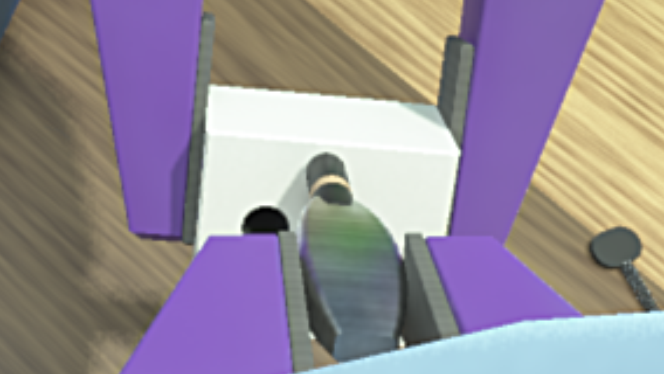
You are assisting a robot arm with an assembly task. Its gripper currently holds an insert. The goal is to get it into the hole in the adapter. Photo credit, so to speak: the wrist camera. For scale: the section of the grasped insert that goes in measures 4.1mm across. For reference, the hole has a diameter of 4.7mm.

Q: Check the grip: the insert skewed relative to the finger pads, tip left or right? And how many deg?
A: 0 degrees
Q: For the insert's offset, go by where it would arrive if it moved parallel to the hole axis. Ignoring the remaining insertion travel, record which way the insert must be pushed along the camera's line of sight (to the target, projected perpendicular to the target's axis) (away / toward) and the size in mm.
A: Away, 5.9 mm
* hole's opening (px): (265, 227)
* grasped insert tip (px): (325, 170)
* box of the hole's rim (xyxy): [243, 207, 287, 248]
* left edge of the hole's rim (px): (243, 231)
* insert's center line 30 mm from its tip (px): (354, 302)
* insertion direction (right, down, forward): [-0.01, -0.35, 0.94]
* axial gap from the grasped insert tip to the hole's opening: 1.0 mm
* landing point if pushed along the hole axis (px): (324, 167)
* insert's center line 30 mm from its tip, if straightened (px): (354, 302)
